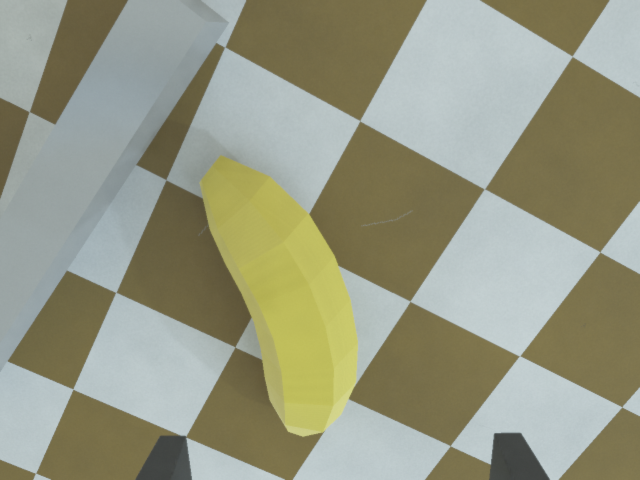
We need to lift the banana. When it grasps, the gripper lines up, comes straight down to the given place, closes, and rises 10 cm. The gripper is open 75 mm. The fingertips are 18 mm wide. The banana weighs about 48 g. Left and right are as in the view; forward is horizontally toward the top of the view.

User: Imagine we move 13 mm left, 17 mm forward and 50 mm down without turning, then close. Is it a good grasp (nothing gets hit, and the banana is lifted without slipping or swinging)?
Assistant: Yes

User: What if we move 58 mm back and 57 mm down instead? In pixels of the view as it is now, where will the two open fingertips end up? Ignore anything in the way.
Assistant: (237, 475) and (434, 474)

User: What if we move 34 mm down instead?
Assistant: (214, 384) and (459, 381)
